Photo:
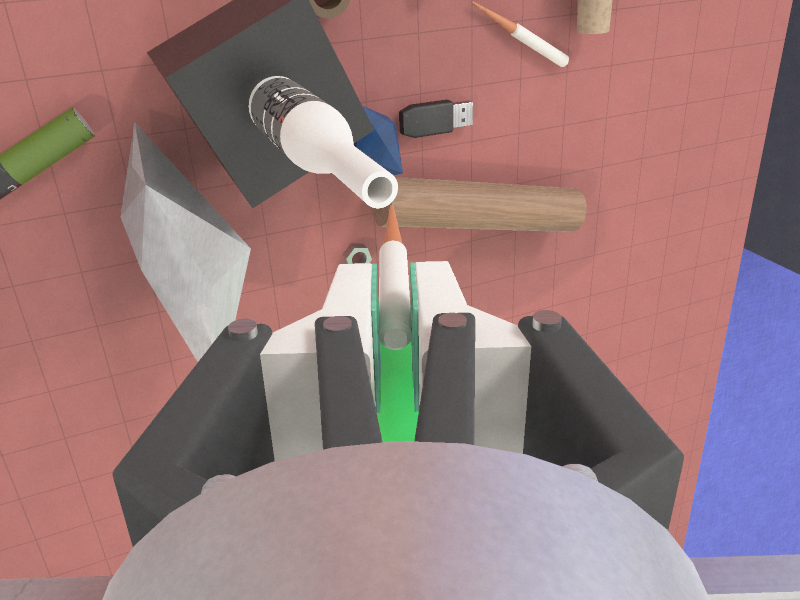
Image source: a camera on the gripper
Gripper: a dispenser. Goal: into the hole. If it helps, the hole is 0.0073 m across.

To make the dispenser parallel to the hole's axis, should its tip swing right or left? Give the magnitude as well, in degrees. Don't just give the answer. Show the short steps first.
Tip at (391, 206)
50 mm back along its center line: (394, 295)
If it were straight, that would be at (481, 282)
The difference has a component of 81.3 px left
At about 4.33 px/mm, that's 81.3 / 4.33 = 18.8 mm
Its tail end leans asin(18.8 / 50) = 22° that way, so its tip points right
Final answer: 22° left

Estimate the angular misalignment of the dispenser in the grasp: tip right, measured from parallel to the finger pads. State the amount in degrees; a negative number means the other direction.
0

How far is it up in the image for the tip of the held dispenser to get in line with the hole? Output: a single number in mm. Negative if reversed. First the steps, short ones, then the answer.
Tip at (391, 206), hole at (380, 189)
Gap along the axis ≈ 1.5 mm
Pushed straight in, it lands at (389, 204)
Its miss has a component of 16.3 px down in the image
Scale that way ≈ 3.53 px/mm
Offset = 16.3 / 3.53 = 4.6 mm
Final answer: 4.6

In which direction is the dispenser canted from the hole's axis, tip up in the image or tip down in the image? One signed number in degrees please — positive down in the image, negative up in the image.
-1

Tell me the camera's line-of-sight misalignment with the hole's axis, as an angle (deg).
29

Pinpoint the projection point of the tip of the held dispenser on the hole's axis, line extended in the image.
(382, 191)

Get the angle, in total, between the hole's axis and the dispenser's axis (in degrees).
22
